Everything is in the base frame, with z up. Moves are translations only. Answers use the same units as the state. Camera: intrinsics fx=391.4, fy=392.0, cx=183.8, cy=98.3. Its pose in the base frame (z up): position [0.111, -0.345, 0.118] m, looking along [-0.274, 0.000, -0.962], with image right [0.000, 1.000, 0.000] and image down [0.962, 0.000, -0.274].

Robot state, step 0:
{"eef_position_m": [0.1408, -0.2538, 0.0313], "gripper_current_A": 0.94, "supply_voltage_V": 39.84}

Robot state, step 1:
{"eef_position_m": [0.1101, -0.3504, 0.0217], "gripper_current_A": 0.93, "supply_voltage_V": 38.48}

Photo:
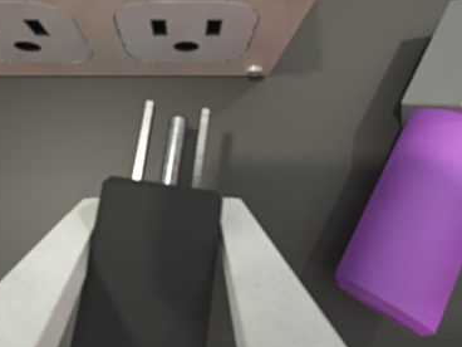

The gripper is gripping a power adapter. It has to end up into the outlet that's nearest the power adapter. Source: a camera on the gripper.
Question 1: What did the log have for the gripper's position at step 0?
[0.1408, -0.2538, 0.0313]

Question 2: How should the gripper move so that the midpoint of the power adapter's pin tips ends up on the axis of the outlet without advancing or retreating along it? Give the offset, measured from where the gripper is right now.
[0.0000, 0.0019, 0.0049]

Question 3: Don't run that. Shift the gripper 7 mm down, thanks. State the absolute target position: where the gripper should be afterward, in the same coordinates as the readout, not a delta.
[0.1101, -0.3504, 0.0147]
